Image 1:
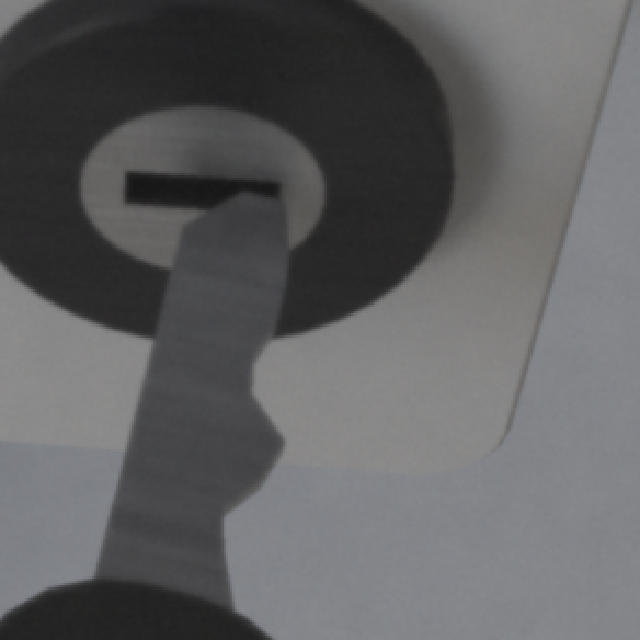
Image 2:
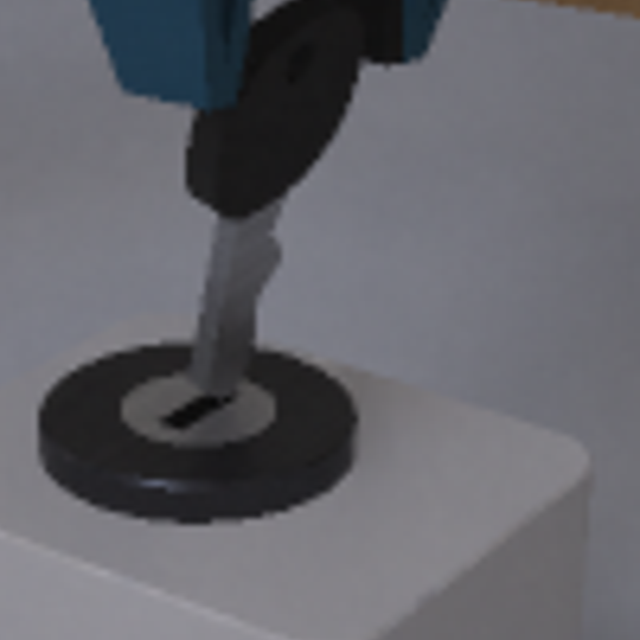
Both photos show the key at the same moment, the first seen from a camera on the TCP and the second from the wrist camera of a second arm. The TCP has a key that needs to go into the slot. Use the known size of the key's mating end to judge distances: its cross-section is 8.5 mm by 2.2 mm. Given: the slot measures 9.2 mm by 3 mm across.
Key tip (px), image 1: (263, 204)
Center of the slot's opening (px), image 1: (201, 192)
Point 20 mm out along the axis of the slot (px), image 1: (188, 467)
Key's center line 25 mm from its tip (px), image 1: (168, 608)
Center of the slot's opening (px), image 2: (198, 409)
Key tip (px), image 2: (221, 388)
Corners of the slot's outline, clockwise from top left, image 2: (155, 423), (215, 386), (241, 395), (181, 432)
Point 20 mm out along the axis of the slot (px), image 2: (198, 211)
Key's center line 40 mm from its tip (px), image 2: (286, 54)
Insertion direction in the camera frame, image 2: [-0.05, 0.90, 0.43]
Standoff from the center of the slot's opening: 0.7 mm
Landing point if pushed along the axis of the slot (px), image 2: (221, 394)
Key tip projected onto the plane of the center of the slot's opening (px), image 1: (263, 196)
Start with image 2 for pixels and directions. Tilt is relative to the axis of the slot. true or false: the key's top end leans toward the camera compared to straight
true
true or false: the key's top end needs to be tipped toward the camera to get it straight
false
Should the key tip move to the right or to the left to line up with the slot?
Left
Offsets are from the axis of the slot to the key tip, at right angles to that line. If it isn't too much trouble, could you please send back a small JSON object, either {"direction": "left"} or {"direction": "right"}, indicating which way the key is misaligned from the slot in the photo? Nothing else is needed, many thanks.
{"direction": "right"}
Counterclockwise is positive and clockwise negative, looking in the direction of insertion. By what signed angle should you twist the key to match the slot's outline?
+2°
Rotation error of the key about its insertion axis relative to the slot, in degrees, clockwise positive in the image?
+2
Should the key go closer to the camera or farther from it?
Closer
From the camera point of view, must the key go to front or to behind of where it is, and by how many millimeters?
To front, 3.0 mm
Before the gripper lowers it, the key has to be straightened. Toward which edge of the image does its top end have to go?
Left
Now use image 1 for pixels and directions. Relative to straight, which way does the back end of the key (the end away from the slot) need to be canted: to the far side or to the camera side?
Camera side
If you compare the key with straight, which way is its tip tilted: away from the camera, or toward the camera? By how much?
Toward the camera, 16 degrees
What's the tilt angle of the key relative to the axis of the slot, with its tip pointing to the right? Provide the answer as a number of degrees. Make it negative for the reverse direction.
10
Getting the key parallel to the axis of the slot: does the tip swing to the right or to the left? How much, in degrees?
Left, 10 degrees
